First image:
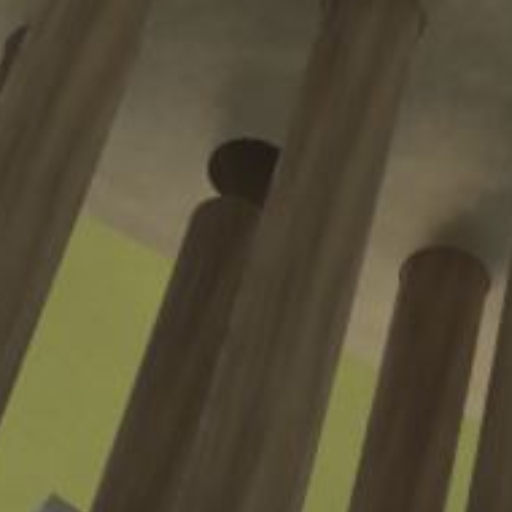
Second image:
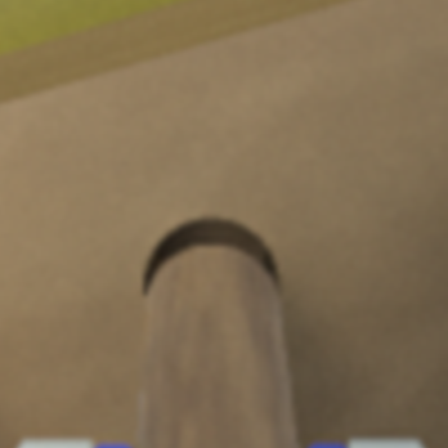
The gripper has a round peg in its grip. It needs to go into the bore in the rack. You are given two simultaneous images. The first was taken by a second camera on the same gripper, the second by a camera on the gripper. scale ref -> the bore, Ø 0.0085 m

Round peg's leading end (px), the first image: (234, 230)
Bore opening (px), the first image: (252, 175)
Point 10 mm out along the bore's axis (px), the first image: (229, 252)
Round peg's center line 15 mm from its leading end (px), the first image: (194, 354)
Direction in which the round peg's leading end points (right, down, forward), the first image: [0.26, -0.81, 0.53]
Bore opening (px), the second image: (211, 284)
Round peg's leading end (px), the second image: (212, 311)
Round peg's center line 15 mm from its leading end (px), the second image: (214, 380)
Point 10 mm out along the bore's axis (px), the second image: (211, 327)
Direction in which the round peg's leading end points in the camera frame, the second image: [-0.01, -0.32, 0.95]
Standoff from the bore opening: 7.2 mm
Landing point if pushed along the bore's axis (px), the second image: (212, 281)
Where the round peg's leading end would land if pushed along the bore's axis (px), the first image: (250, 175)
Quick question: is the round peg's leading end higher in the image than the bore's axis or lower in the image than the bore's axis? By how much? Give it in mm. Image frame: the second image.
0.2 mm higher
